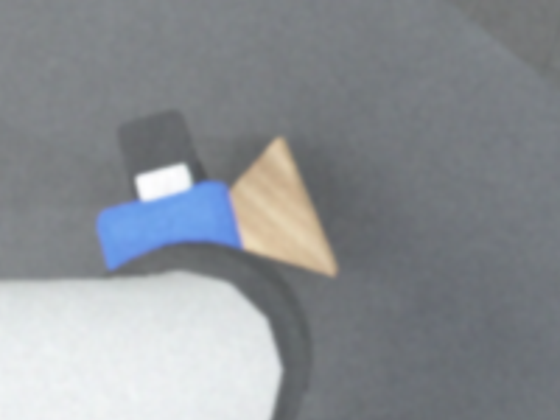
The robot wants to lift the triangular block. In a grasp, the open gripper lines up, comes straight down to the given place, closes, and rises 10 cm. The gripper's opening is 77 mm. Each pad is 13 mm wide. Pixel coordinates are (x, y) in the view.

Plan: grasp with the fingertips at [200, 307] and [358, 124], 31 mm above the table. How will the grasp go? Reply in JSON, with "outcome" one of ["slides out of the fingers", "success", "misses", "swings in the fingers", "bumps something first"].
{"outcome": "success"}
